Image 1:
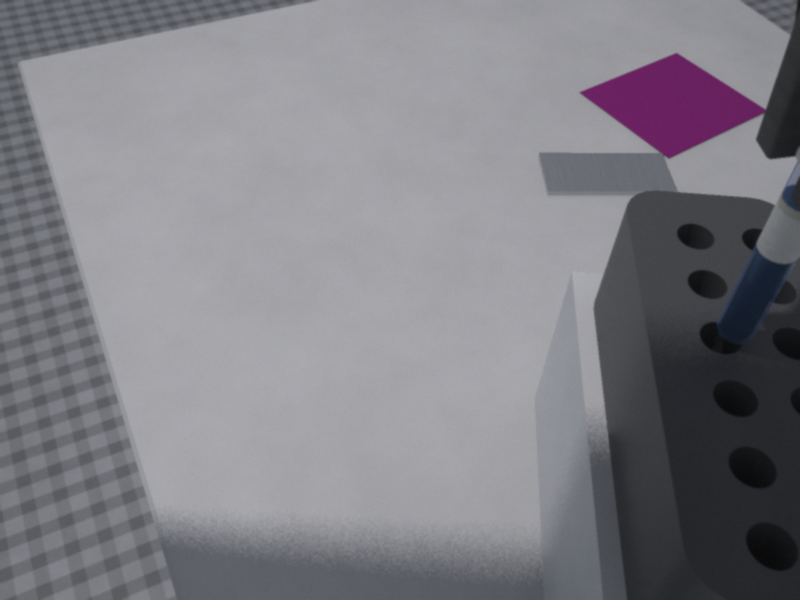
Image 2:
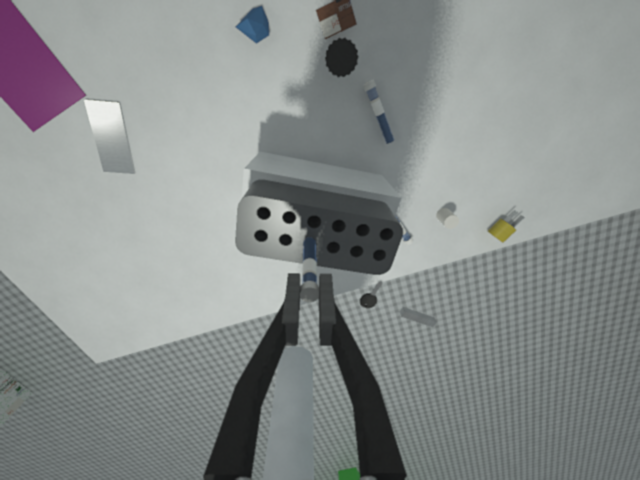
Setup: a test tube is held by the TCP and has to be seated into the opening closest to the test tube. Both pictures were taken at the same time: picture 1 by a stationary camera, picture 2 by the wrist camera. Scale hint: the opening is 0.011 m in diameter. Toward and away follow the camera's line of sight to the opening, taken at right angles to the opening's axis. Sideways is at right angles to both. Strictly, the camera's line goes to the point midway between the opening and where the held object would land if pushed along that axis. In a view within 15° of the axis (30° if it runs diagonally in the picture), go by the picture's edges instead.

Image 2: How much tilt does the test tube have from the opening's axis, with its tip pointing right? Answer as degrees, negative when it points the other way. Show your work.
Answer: Tip at x=309, y=242
50 mm back along its center line: x=309, y=281
If it were straight, that would be at x=308, y=278
The difference has a component of 1.0 px right
At about 1.59 px/mm, that's 1.0 / 1.59 = 0.6 mm
Its back end leans asin(0.6 / 50) = 1° that way, so its tip points left
=> -1

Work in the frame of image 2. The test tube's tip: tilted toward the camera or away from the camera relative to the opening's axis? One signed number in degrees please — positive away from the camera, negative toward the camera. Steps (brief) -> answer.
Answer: Tip at x=309, y=242
50 mm back along its center line: x=309, y=281
If it were straight, that would be at x=308, y=278
The difference has a component of 2.2 px away from the camera
At about 1.31 px/mm, that's 2.2 / 1.31 = 1.7 mm
Its back end leans asin(1.7 / 50) = 2° that way, so its tip points toward the camera
=> -2

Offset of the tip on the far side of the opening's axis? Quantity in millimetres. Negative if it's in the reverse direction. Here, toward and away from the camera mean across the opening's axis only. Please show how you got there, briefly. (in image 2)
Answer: Image 2: tip at x=309, y=242, opening at x=309, y=243
Image 1: tip at x=734, y=330, opening at x=720, y=337
Let g be the gap along the axis, d the offset away from image 2's camera, and s the offset to the right in image 2
s ≈ -0.2 mm
In image 2 it looks -1.4 mm out along the axis: 0.47 g + 0.88 d = -1.4
In image 1 it looks 3.2 mm out along the axis: 0.7 g - 0.46 d - 0.55 s = 3.2
Solving: g = 2.5 mm, d = -2.9 mm
=> -2.9
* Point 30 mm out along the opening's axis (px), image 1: x=763, y=259
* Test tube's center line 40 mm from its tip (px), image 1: x=792, y=221
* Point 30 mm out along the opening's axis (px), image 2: x=309, y=263
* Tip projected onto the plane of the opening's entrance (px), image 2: x=309, y=240
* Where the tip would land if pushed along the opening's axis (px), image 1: x=730, y=336

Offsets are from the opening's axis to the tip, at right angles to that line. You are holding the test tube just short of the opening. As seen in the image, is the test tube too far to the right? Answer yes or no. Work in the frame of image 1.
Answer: Yes

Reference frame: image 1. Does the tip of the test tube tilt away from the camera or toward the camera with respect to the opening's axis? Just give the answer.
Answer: Away

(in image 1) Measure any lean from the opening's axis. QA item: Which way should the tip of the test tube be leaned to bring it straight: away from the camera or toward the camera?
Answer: The tip should be leaned 2° toward the camera.
